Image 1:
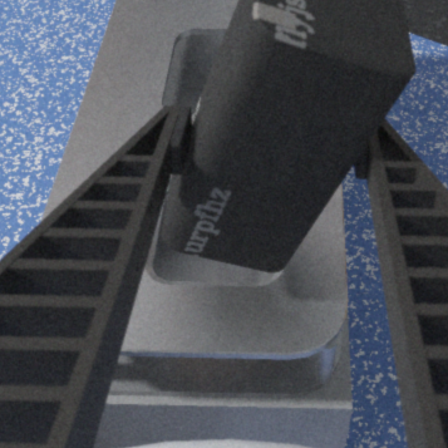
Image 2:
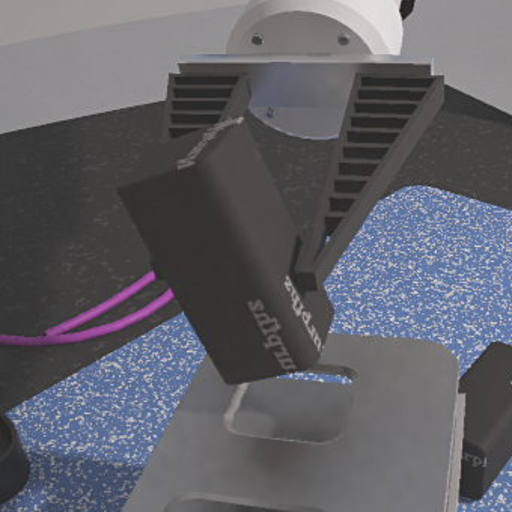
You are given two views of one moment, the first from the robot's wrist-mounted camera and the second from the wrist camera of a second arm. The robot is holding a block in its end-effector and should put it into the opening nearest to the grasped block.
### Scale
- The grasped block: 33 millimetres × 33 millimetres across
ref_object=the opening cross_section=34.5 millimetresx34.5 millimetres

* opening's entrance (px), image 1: (218, 226)
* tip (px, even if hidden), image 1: (228, 211)
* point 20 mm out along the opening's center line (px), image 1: (214, 181)
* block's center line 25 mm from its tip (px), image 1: (260, 150)
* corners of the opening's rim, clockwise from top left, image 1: (167, 179), (280, 181), (277, 280), (148, 277)
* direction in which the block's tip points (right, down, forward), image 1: [-0.36, 0.67, 0.64]
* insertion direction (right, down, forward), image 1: [-0.02, 0.71, 0.70]
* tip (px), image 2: (281, 346)
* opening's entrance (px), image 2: (293, 398)
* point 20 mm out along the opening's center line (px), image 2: (287, 348)
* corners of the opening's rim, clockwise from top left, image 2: (255, 361), (355, 370), (336, 441), (225, 428)
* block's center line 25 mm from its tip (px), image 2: (246, 281)
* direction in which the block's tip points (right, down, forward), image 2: [0.37, 0.85, 0.38]
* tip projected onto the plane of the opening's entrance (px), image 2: (285, 385)
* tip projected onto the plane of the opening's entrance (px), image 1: (231, 245)

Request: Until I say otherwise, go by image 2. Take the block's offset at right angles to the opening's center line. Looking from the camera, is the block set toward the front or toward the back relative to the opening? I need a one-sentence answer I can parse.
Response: It is set toward the back.

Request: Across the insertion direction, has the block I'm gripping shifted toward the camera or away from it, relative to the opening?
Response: It has shifted away from the camera.

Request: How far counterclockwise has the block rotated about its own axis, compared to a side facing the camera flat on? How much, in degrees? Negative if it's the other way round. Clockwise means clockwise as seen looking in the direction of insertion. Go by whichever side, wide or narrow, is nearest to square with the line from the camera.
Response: -30

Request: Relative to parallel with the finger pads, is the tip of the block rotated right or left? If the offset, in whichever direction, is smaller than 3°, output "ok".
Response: right

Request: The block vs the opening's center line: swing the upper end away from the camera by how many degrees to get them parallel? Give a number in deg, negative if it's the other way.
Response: -5

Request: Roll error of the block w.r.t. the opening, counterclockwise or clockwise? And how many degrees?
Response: 0°
